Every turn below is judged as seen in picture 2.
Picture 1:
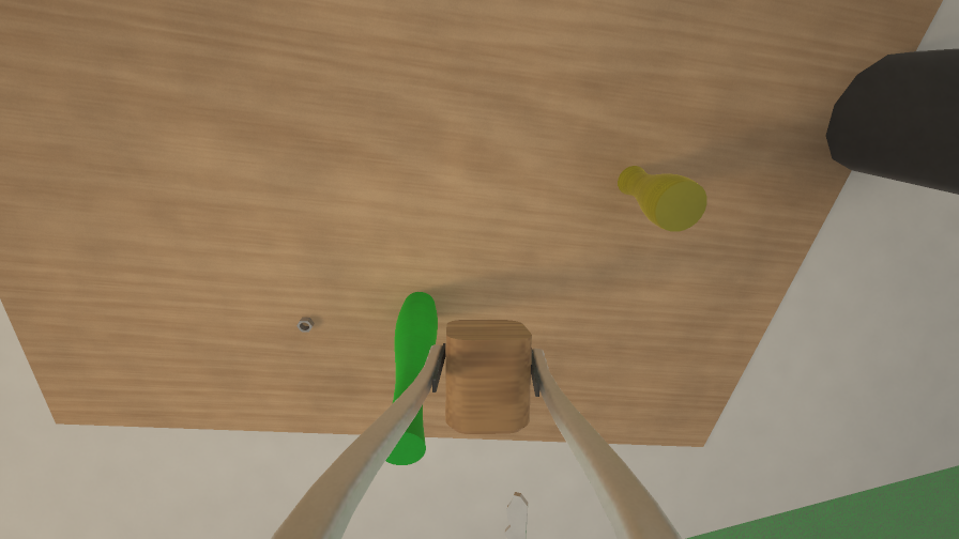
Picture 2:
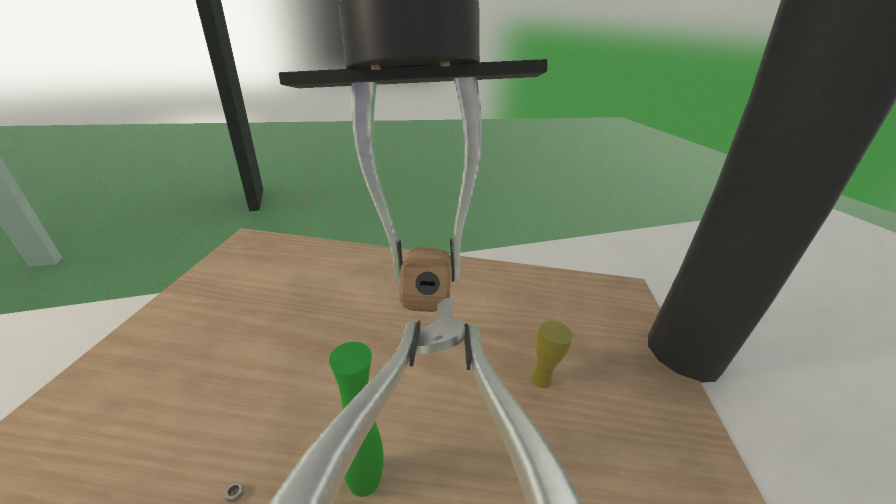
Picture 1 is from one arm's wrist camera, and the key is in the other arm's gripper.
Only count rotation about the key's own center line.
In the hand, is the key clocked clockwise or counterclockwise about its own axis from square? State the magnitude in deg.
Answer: Counterclockwise, 20.0 degrees
